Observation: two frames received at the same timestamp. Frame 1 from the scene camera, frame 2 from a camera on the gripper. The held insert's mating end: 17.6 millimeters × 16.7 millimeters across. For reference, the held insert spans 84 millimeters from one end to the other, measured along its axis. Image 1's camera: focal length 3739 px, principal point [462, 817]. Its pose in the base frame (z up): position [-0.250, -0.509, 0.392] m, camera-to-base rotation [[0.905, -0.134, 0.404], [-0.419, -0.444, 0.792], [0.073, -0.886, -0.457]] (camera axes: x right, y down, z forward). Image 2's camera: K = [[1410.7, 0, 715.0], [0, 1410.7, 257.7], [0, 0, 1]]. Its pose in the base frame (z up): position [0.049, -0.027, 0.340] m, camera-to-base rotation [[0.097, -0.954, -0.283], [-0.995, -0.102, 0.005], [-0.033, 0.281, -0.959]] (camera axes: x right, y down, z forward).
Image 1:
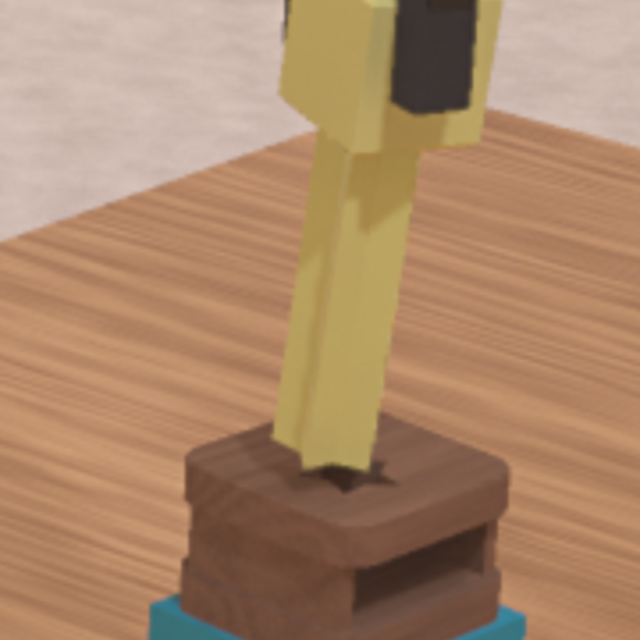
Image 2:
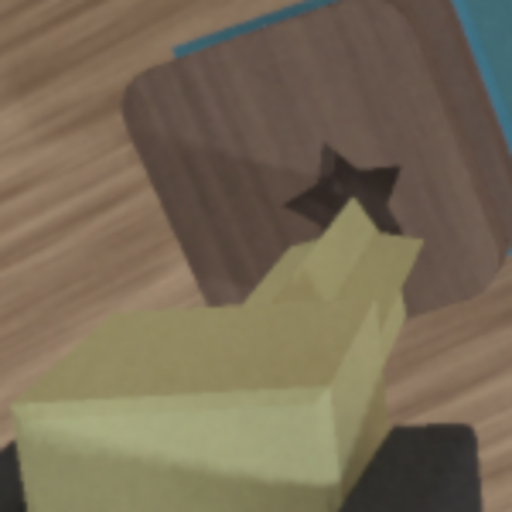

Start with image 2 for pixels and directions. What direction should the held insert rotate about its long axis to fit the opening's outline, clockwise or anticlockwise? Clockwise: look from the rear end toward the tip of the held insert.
anticlockwise

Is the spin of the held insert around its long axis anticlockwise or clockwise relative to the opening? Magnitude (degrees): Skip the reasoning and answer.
clockwise, 17°

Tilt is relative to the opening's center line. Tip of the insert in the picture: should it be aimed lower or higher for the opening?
higher

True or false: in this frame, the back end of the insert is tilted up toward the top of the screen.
True

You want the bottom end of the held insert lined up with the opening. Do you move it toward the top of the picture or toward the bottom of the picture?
up

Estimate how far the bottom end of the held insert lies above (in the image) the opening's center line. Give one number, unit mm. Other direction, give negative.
-6.5

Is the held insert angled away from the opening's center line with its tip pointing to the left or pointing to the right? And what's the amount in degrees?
left, 7°

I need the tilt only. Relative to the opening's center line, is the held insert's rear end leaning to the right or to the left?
right
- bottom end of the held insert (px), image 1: [326, 448]
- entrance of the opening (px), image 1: [350, 473]
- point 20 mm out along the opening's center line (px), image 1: [357, 362]
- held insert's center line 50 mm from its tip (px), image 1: [370, 170]
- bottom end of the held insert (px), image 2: [359, 264]
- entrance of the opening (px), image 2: [350, 205]
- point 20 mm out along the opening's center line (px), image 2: [304, 244]
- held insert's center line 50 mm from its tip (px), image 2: [280, 392]
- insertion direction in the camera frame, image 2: [0.03, -0.28, 0.96]
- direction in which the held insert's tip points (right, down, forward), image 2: [-0.08, -0.25, 0.96]
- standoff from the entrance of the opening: 6.5 mm
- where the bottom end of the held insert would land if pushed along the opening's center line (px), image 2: [372, 250]
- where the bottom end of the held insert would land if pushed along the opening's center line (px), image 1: [324, 484]

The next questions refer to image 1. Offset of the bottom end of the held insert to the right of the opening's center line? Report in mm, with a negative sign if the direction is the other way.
-4.3

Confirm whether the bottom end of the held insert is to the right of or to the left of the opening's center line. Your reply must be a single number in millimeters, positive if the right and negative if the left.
-4.3
